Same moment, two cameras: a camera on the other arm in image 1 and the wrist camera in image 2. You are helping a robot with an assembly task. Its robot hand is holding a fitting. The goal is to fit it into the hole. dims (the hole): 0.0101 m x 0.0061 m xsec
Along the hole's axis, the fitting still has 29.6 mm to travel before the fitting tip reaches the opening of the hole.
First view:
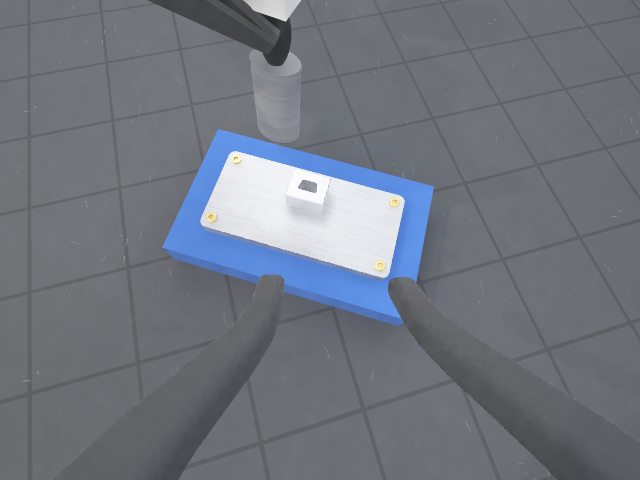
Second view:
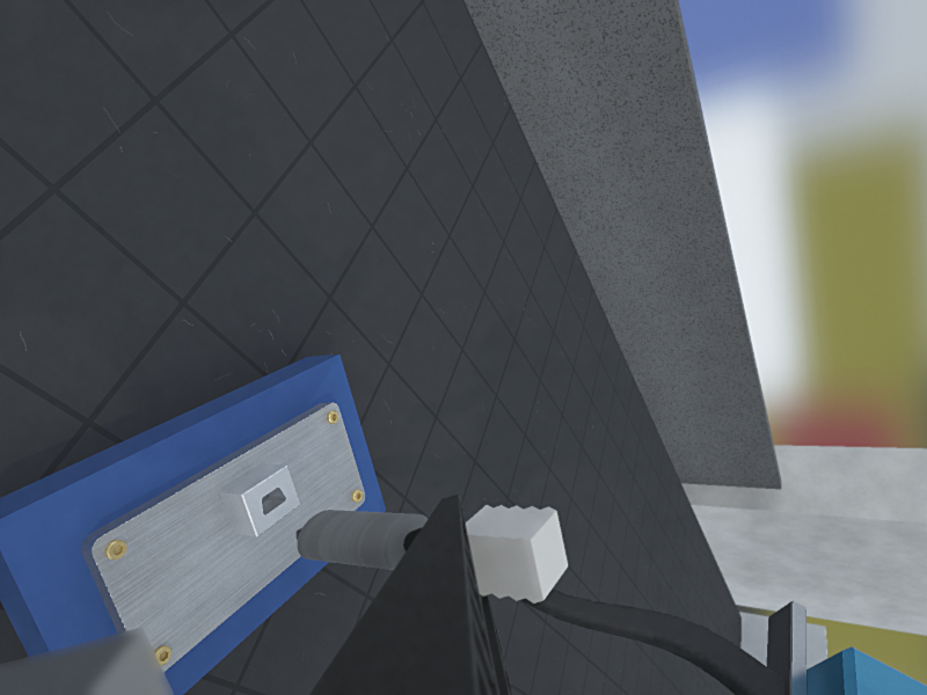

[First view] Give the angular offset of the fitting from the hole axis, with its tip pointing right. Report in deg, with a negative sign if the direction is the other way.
-1.3
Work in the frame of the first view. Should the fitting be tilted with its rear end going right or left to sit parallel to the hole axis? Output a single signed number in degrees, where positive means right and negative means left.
-1.3
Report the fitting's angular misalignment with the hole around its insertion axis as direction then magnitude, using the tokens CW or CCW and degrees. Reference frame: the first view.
CW 7.3
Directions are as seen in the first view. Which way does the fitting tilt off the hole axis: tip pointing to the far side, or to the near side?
Near side
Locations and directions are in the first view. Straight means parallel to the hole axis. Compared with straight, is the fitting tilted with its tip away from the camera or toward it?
It's tilted with its tip toward the camera.
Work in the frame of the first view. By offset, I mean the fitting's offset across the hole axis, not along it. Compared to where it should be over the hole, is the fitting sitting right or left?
left
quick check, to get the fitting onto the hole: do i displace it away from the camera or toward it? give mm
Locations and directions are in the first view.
toward the camera, 4.9 mm
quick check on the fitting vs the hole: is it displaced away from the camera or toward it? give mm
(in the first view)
away from the camera, 4.9 mm
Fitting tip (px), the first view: [279, 143]
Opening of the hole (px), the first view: [308, 186]
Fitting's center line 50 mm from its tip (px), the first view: [274, 38]
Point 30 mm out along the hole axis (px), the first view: [310, 152]
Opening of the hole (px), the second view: [273, 500]
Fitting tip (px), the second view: [300, 532]
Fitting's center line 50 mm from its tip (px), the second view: [435, 543]
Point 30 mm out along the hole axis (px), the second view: [335, 507]
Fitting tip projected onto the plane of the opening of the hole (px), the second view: [238, 522]
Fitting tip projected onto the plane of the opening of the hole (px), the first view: [282, 177]
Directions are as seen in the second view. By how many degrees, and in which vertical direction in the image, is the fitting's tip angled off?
2.8° down
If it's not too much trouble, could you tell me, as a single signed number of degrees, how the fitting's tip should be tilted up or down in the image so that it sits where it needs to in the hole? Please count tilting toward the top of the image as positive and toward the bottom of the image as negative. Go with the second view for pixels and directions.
+2.8°
